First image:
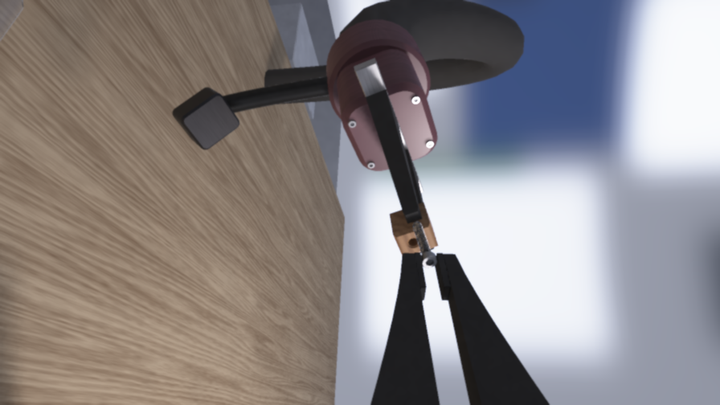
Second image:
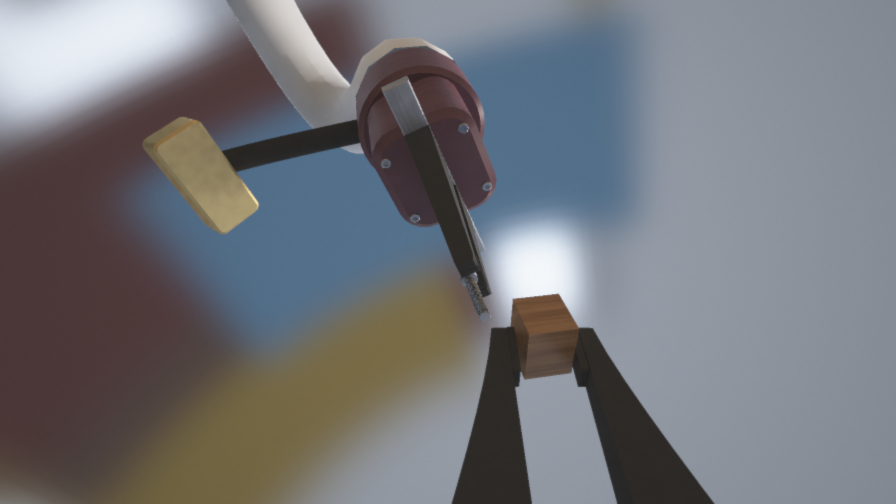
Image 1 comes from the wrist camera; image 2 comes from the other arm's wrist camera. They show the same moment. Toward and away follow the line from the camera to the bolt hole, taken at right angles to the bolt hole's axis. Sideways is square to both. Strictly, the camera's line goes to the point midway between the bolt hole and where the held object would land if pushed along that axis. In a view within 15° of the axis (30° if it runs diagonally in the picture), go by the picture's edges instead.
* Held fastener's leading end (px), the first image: (416, 224)
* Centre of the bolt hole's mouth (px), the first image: (413, 243)
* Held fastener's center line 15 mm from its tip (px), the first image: (424, 246)
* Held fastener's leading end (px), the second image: (484, 317)
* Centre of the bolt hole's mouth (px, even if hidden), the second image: (532, 312)
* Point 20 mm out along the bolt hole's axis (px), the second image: (515, 276)
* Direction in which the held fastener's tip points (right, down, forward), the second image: [0.19, 0.49, -0.85]
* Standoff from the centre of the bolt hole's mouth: 6 mm
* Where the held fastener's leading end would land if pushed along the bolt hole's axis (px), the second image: (489, 329)
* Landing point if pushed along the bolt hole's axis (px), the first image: (414, 216)

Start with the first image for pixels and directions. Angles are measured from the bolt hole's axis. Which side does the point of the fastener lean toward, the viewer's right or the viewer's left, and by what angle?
The viewer's left, 3°

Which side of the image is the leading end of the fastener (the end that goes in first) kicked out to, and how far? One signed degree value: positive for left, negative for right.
3°

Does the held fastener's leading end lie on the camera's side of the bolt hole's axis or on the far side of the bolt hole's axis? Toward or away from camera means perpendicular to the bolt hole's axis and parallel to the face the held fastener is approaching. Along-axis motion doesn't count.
Camera's side

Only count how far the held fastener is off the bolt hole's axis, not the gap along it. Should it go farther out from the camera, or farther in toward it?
Farther out from the camera, 15 mm.

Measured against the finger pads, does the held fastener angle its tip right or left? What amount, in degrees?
5° left

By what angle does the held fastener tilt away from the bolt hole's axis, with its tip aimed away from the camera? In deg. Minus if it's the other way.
1

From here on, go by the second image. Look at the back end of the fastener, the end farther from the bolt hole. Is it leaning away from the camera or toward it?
Away

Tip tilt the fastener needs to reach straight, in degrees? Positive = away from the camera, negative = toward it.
+3°
